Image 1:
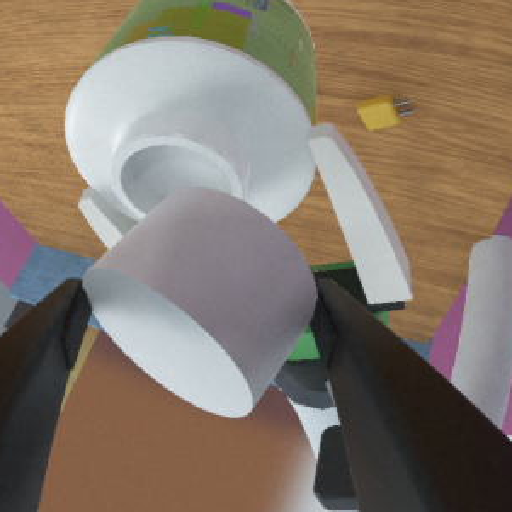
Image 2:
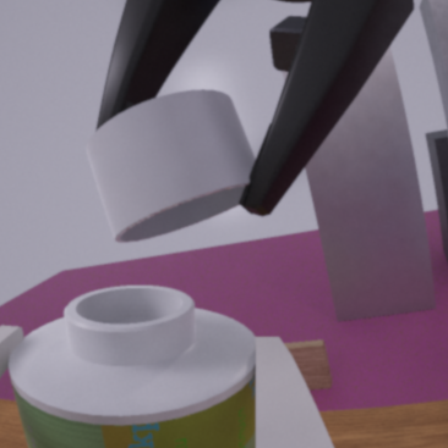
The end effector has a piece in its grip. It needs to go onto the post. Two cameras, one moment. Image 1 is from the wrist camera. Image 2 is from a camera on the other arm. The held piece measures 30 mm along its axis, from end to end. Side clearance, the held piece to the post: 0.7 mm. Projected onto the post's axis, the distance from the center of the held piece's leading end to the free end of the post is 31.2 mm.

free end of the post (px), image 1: (175, 189)
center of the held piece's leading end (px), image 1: (232, 266)
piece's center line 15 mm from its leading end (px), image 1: (198, 305)
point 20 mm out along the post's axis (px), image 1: (160, 237)
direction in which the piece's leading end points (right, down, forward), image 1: [0.58, -0.65, 0.49]
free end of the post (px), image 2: (128, 304)
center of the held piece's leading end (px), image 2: (191, 214)
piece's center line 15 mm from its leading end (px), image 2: (175, 170)
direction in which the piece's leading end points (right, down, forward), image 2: [0.36, 0.93, -0.07]
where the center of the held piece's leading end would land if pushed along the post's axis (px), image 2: (194, 309)
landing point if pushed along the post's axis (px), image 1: (246, 182)
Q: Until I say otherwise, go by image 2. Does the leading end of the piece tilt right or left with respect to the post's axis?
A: right
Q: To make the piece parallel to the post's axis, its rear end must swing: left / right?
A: right
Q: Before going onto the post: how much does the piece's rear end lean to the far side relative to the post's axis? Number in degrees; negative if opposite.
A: 18.7
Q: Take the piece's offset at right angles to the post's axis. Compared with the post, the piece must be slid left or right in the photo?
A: Left
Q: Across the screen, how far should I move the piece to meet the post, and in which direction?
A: 22 mm to the left
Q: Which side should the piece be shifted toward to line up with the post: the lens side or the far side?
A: the far side
